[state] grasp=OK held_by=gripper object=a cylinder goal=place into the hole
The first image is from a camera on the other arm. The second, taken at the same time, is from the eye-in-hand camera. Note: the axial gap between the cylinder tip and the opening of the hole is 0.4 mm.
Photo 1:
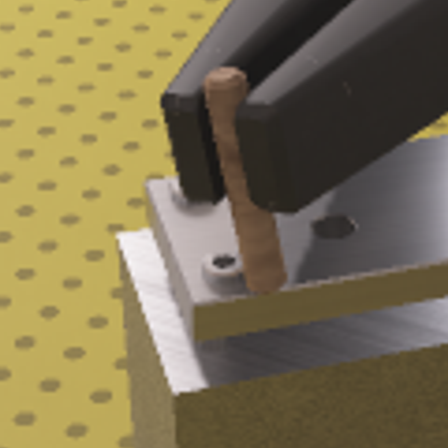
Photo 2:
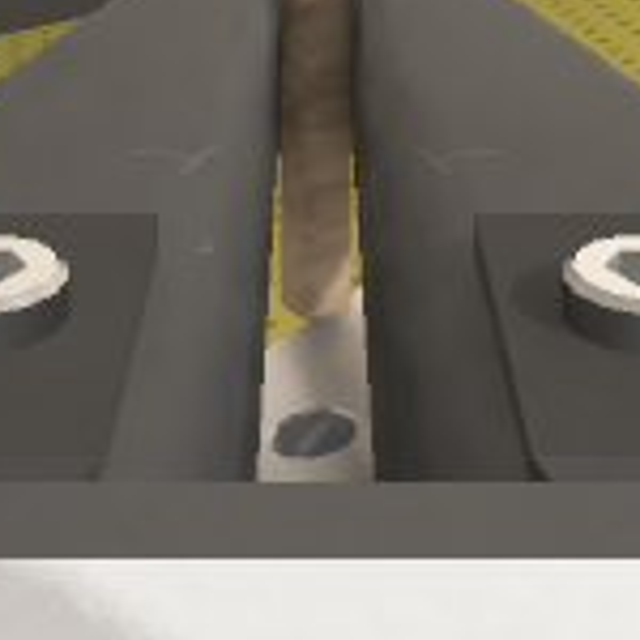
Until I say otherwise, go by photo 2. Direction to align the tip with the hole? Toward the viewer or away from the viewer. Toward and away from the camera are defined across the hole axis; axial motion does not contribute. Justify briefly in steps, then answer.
Photo 2: tip at (315, 310), hole at (313, 432)
Photo 1: tip at (268, 286), hole at (333, 226)
Let g be the gap along the axis, d the offset away from photo 2's camera, and s the offset to the right in photo 2
s ≈ 1.8 mm
In photo 2 it looks 8.6 mm out along the axis: 0.87 g + 0.5 d = 8.6
In photo 1 it looks -7.6 mm out along the axis: 0.83 g - 0.51 d + 0.23 s = -7.6
Solving: g = 0.4 mm, d = 16.4 mm
=> Toward
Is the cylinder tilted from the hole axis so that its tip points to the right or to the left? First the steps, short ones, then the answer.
Tip at (315, 310)
20 mm back along its center line: (315, 50)
If it were straight, that would be at (267, 55)
The difference has a component of 48.9 px to the right
At about 14.26 px/mm, that's 48.9 / 14.26 = 3.4 mm
Its upper end leans asin(3.4 / 20) = 10° that way, so its tip points to the left
=> Left
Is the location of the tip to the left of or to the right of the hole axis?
Right
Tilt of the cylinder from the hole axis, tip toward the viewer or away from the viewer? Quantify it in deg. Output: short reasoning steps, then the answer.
If it were straight, the cylinder would be seen about 64° from end-on
It's seen about 64° from end-on
Its upper end leans 64 - 64 = 0°
=> 0°
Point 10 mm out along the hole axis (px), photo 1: (332, 162)
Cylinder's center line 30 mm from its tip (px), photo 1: (223, 74)
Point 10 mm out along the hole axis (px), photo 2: (286, 293)
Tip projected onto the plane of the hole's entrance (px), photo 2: (316, 315)
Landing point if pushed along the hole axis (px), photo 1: (268, 289)
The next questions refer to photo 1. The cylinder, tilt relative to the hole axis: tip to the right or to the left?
Right
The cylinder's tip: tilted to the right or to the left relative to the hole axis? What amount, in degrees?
Right, 9°
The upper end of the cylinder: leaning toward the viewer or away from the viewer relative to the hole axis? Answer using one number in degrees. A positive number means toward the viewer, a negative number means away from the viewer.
-4
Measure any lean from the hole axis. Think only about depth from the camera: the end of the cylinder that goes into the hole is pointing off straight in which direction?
Toward the camera
